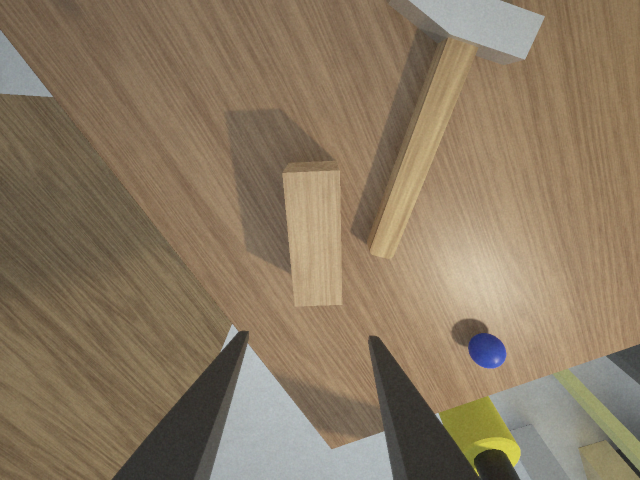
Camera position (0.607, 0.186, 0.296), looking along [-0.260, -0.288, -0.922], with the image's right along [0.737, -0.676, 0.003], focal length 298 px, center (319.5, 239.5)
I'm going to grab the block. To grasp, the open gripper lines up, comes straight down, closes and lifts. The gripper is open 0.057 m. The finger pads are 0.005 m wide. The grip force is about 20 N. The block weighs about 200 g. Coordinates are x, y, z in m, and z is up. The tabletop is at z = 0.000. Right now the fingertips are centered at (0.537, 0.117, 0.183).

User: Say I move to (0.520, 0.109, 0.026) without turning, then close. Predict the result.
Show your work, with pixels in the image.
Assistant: Open fingertips: (277, 240) and (335, 243)
Their height above the table: 0.026 m
Way in: a finger hits the block at (337, 253).
Answer: A finger hits the block on the way in.

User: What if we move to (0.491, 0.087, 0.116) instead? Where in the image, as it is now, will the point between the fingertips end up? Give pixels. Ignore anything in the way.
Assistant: (293, 331)

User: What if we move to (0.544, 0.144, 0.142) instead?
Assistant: (288, 253)
